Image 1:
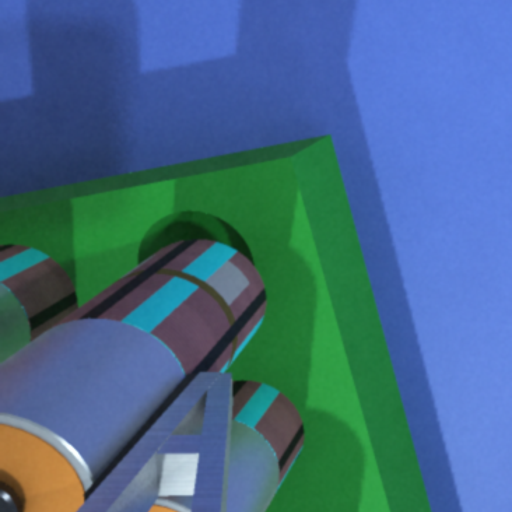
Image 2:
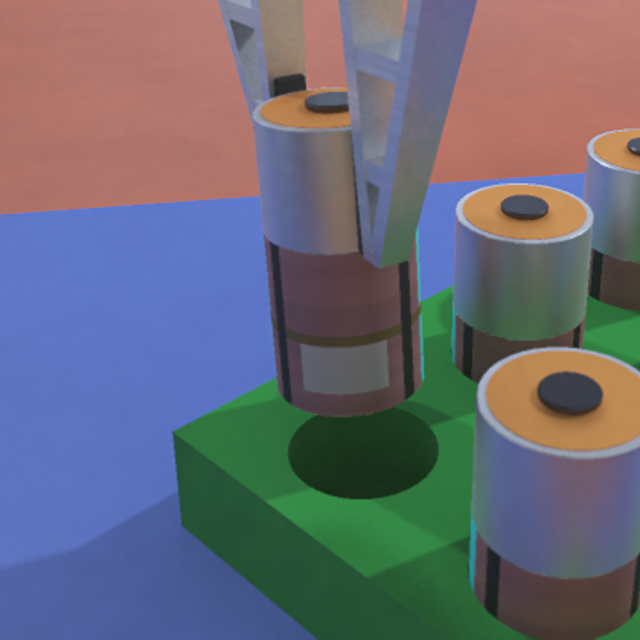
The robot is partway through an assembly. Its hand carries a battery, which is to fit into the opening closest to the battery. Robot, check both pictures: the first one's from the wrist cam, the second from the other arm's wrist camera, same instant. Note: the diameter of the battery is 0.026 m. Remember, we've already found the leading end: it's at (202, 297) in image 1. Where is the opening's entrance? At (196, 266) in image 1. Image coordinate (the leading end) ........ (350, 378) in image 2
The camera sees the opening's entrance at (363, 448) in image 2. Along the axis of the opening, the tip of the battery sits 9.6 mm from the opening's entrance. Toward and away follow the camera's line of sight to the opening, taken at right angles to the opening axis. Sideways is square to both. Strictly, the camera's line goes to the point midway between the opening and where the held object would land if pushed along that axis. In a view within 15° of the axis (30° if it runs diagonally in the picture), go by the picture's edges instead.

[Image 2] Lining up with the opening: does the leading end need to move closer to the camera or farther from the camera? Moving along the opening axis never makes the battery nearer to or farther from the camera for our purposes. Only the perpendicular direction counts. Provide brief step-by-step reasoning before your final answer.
Image 2: leading end at (350, 378), opening at (363, 448)
Image 1: leading end at (202, 297), opening at (196, 266)
Let g be the gap along the axis, d the offset away from image 2's camera, and s the offset to the right in image 2
s ≈ -2.1 mm
In image 2 it looks 12.0 mm out along the axis: 0.79 g + 0.61 d = 12.0
In image 1 it looks 5.9 mm across the axis (down is positive): 0.92 d + 0.39 s = 5.9
Solving: g = 9.6 mm, d = 7.3 mm
Answer: Closer

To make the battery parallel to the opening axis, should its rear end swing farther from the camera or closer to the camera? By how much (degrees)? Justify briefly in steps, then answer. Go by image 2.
If it were straight, the battery would be seen about 56° from end-on
It's seen about 60° from end-on
Its rear end leans 60 - 56 = 4° farther from the camera, so its leading end points closer to the camera
Answer: Closer, 4°

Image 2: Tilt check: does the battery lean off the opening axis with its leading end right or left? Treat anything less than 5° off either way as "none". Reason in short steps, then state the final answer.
Leading end at (350, 378)
50 mm back along its center line: (332, 106)
If it were straight, that would be at (346, 113)
The difference has a component of 13.9 px left
At about 6.26 px/mm, that's 13.9 / 6.26 = 2.2 mm
Its rear end leans asin(2.2 / 50) = 3° that way, so its leading end points right
Answer: none
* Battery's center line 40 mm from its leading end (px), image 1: (49, 444)
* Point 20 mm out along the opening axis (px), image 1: (129, 315)
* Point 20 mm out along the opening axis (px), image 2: (362, 351)
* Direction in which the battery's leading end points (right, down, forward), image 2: [0.04, 0.94, 0.34]
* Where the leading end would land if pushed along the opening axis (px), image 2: (351, 423)
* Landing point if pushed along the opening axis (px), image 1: (229, 275)

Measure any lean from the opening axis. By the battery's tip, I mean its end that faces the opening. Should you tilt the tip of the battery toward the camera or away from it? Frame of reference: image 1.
toward

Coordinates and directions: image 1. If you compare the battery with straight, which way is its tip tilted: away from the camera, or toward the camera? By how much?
Away from the camera, 4 degrees
